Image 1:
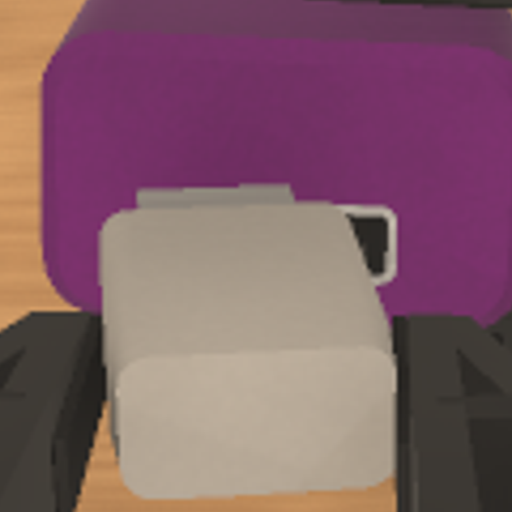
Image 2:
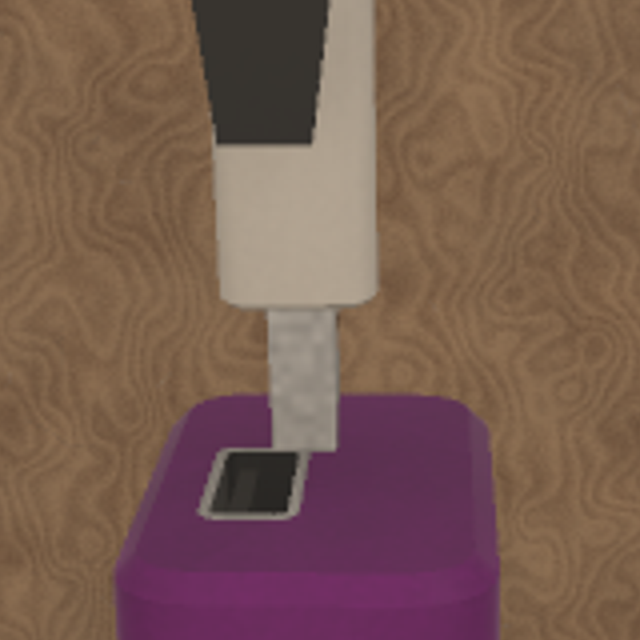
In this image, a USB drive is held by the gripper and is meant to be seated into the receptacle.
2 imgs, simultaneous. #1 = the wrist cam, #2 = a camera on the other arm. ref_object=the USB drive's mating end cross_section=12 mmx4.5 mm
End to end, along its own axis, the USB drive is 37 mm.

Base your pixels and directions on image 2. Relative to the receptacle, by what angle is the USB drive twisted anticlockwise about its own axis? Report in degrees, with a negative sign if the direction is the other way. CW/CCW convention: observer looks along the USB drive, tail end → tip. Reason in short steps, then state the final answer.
Across its tip, its midline runs from [276, 414] to [338, 413]
Matched to the receptacle, that would run from [276, 414] to [338, 414]
So it's rolled about 2° anticlockwise
=> 2
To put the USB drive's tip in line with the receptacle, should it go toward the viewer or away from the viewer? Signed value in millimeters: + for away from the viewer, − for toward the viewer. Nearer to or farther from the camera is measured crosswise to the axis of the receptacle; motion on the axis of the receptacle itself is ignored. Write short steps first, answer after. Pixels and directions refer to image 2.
Image 2: tip at [307, 414], receptacle at [256, 482]
Image 1: tip at [214, 213], receptacle at [307, 243]
Let g be the gap along the axis, d the offset away from image 2's camera, and s the offset to the right in image 2
s ≈ 3.8 mm
In image 2 it looks 4.8 mm out along the axis: 0.94 g + 0.34 d - 0.01 s = 4.8
In image 1 it looks -7.5 mm across the axis (right is positive): -0.98 d - 0.17 s = -7.5
Solving: g = 2.6 mm, d = 7.0 mm
=> -7.0
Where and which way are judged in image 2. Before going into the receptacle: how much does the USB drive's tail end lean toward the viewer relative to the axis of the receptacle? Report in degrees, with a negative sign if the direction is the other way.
9
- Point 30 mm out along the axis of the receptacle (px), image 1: [289, 403]
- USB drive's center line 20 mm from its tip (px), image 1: [235, 314]
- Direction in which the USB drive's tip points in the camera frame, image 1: [-0.21, -0.19, 0.96]
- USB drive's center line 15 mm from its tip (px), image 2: [300, 220]
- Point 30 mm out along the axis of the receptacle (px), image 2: [245, 48]
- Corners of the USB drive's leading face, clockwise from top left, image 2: [279, 378], [339, 377], [337, 452], [272, 453]
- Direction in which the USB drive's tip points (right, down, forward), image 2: [0.00, 0.92, 0.39]
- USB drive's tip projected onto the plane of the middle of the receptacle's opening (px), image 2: [308, 448]
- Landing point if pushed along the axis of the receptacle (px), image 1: [217, 202]
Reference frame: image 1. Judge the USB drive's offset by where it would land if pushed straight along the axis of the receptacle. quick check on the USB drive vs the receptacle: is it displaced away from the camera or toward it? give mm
toward the camera, 2.0 mm
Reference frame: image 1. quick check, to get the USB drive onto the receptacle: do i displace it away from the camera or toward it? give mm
away from the camera, 2.0 mm
